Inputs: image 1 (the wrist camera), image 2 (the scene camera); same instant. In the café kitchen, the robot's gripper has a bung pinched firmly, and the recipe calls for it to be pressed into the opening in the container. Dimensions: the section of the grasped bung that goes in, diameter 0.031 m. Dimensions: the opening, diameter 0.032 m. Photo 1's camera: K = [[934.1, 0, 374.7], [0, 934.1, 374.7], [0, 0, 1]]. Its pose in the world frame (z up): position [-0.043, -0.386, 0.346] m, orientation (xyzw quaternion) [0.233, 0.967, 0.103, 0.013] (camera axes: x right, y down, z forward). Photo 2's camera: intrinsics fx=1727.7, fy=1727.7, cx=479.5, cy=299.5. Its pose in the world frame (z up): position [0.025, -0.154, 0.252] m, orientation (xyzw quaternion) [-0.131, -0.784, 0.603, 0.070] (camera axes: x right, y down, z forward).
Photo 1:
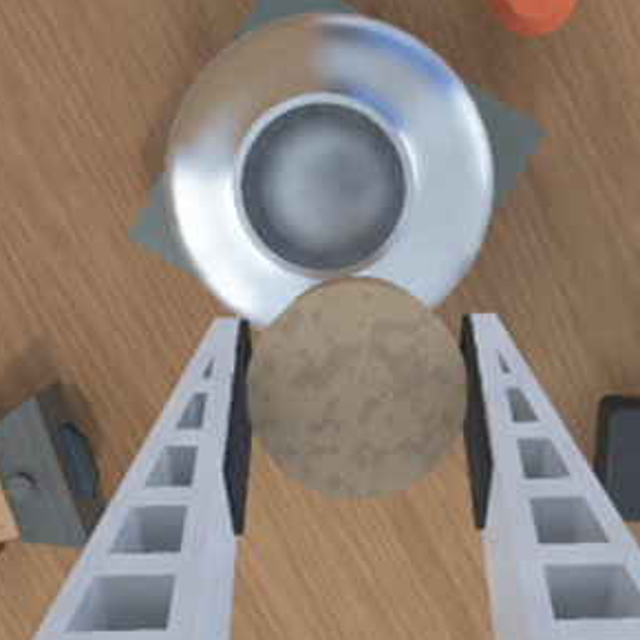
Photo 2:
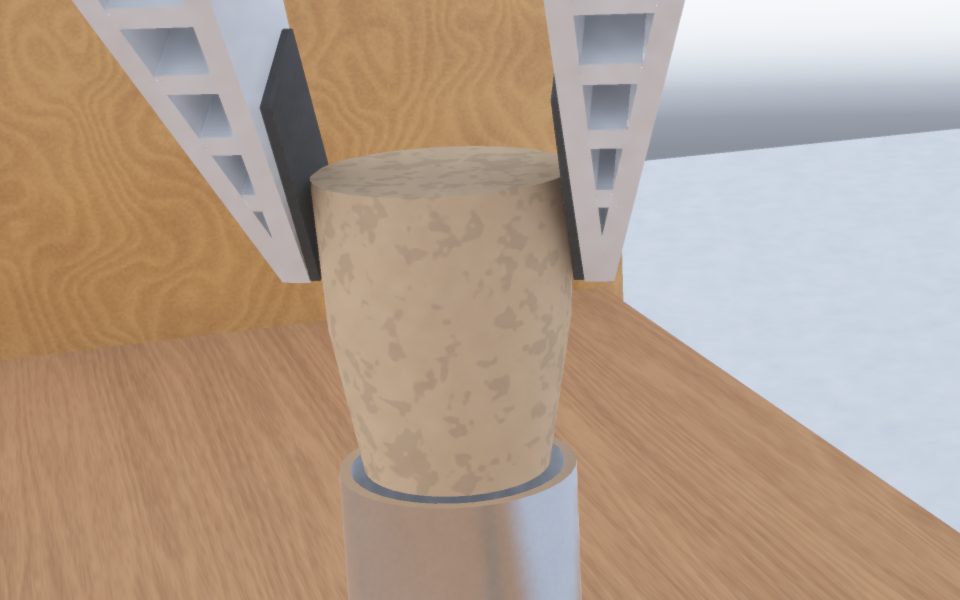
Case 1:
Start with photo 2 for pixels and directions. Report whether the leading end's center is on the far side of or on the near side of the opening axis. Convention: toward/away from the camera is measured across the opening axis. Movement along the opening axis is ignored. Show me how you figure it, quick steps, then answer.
Leading end at [457, 461], opening at [457, 463]
Gap along the axis ≈ 11.4 mm
Pushed straight in, it lands at [462, 543]
Its miss has a component of 79.7 px to the near side
Scale that way ≈ 2.66 px/mm
Offset = 79.7 / 2.66 = 30.0 mm
=> near side
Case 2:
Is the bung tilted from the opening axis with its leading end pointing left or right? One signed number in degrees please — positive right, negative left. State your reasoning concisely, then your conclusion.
Leading end at [457, 461]
30 mm back along its center line: [445, 237]
If it were straight, that would be at [445, 238]
The difference has a component of 0.0 px right
At about 7.95 px/mm, that's 0.0 / 7.95 = 0.0 mm
Its rear end leans asin(0.0 / 30) = 0° that way
=> 0
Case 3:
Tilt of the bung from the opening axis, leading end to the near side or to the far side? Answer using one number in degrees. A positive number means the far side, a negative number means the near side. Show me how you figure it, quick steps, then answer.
Leading end at [457, 461]
30 mm back along its center line: [445, 237]
If it were straight, that would be at [445, 238]
The difference has a component of 0.0 px to the far side
At about 1.81 px/mm, that's 0.0 / 1.81 = 0.0 mm
Its rear end leans asin(0.0 / 30) = 0° that way
=> 0
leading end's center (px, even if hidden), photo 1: [356, 347]
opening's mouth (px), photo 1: [323, 188]
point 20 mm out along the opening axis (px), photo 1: [319, 189]
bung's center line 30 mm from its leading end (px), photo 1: [356, 381]
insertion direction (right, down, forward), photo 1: [-0.02, -0.21, 0.98]
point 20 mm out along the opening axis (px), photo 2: [450, 334]
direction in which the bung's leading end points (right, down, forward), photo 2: [0.05, 0.96, 0.26]
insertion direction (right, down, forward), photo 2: [0.05, 0.96, 0.26]
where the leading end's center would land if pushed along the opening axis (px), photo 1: [355, 337]
